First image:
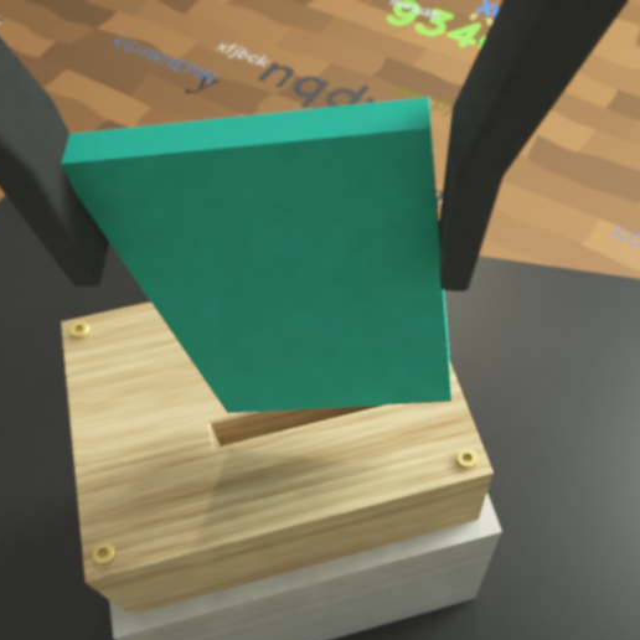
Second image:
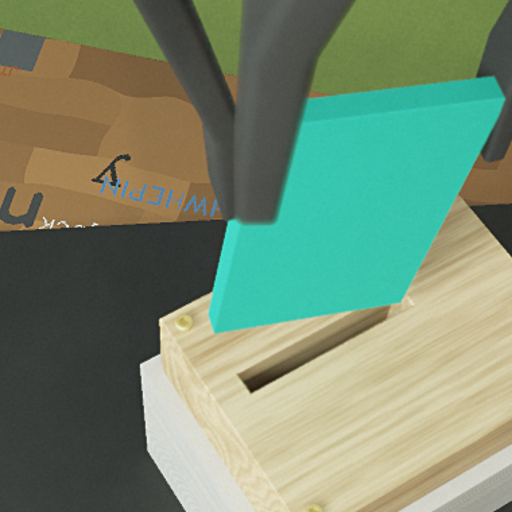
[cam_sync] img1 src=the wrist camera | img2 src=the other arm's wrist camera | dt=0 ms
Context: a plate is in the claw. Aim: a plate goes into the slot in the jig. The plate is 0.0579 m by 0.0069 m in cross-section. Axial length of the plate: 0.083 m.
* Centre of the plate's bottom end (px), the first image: (338, 396)
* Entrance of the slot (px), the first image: (317, 409)
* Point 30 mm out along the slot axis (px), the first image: (305, 346)
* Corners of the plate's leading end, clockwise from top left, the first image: (230, 390), (450, 378), (451, 402), (227, 413)
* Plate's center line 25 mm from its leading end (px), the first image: (317, 341)
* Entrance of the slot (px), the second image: (326, 338)
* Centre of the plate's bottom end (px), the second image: (305, 308)
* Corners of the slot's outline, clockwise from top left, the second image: (237, 372), (398, 286), (412, 304), (251, 392)
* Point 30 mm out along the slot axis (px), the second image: (340, 286)
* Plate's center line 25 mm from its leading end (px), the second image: (324, 257)
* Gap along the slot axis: 13.7 mm
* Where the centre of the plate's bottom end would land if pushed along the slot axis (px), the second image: (300, 331)
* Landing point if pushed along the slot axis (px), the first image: (341, 422)
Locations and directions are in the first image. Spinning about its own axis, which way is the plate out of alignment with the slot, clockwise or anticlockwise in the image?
It's out clockwise.
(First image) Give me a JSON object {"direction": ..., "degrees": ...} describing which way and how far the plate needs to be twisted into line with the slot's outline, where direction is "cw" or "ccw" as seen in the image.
{"direction": "ccw", "degrees": 16.5}
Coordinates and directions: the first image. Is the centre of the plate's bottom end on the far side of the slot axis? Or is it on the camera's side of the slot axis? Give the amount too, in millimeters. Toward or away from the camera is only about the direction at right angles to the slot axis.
5.3 mm to the camera's side
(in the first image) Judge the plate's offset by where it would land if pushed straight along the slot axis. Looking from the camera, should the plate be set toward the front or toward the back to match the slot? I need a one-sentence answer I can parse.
It should be set toward the back.
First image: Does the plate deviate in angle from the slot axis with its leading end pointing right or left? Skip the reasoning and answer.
Right
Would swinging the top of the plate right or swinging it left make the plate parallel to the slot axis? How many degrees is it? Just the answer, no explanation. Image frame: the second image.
4.9° left
